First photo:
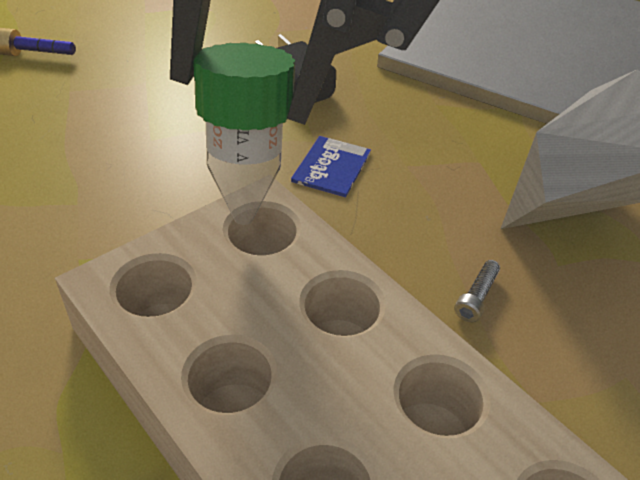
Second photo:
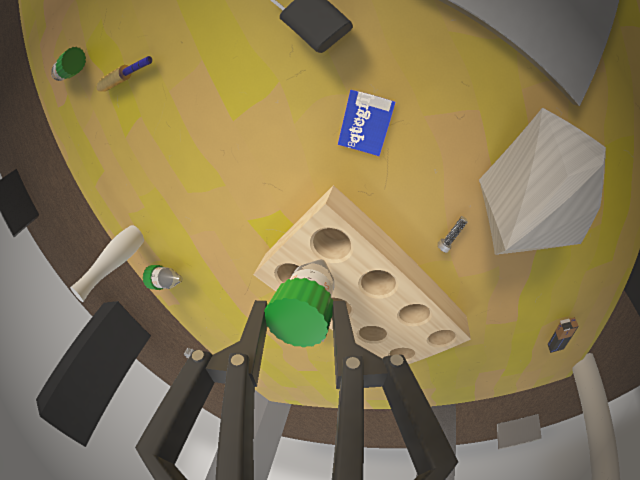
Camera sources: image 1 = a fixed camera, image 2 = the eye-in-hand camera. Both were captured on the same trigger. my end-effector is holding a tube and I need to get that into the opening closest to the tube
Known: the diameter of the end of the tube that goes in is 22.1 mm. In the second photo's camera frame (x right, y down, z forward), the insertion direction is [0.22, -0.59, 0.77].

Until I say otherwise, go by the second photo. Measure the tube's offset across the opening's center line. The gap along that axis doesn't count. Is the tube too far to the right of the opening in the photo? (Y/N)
N
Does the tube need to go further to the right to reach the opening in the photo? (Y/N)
Y
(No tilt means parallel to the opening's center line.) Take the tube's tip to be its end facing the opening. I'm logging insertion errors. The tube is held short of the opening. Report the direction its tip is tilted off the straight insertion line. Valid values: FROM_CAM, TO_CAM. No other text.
FROM_CAM
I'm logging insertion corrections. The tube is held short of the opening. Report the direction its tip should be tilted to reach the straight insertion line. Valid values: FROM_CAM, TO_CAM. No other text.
TO_CAM
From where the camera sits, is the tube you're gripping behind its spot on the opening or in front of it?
Behind
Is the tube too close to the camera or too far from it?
Too far
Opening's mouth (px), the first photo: [262, 227]
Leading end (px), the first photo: [243, 220]
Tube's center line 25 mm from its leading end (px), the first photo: [244, 148]
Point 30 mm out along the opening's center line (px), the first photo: [259, 155]
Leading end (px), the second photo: [321, 263]
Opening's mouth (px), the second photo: [331, 246]
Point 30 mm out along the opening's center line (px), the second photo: [320, 282]
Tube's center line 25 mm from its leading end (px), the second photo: [310, 287]
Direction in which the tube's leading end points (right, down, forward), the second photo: [0.22, -0.43, 0.88]
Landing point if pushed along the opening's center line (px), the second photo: [324, 254]
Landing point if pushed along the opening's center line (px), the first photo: [244, 239]
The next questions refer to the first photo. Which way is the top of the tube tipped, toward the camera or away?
away
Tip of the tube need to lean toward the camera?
No
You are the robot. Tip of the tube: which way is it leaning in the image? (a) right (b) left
b
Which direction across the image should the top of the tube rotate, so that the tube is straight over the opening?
Left
